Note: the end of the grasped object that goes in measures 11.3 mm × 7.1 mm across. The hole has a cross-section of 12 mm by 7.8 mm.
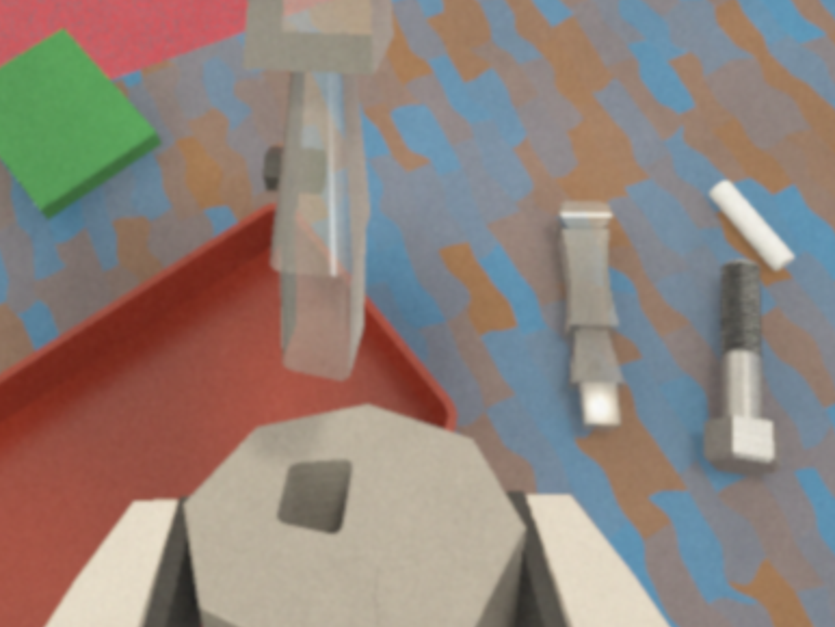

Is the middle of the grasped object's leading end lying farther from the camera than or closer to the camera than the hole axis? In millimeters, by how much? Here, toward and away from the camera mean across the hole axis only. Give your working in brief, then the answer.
Tip at (323, 349), hole at (315, 493)
Gap along the axis ≈ 21.9 mm
Pushed straight in, it lands at (332, 503)
Its miss has a component of 11.9 px closer to the camera
Scale that way ≈ 6.31 px/mm
Offset = 11.9 / 6.31 = 1.9 mm
So: 1.9 mm closer

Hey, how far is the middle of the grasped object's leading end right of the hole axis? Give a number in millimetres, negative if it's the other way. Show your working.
Tip at (323, 349), hole at (315, 493)
Gap along the axis ≈ 21.9 mm
Pushed straight in, it lands at (332, 503)
Its miss has a component of 16.8 px right
Scale that way ≈ 8.6 px/mm
Offset = 16.8 / 8.6 = 2.0 mm
So: +2.0

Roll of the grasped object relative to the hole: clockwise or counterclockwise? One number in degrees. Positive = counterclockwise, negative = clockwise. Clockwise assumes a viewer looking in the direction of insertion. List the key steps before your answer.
Across its tip, its midline runs from (291, 346) to (355, 352)
Matched to the hole, that would run from (291, 346) to (355, 351)
So it's rolled about 2° clockwise
So: -2

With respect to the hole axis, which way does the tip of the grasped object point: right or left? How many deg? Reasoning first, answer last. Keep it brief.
Tip at (323, 349)
30 mm back along its center line: (323, 63)
If it were straight, that would be at (306, 70)
The difference has a component of 18.3 px right
At about 11.24 px/mm, that's 18.3 / 11.24 = 1.6 mm
Its tail end leans asin(1.6 / 30) = 3° that way, so its tip points left
So: 3 deg left

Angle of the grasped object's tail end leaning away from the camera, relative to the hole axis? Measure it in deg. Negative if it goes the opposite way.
+4

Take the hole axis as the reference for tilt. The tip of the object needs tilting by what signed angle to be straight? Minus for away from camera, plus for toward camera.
-4°
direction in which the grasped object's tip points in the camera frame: [-0.01, 0.91, 0.41]
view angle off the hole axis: 45 deg
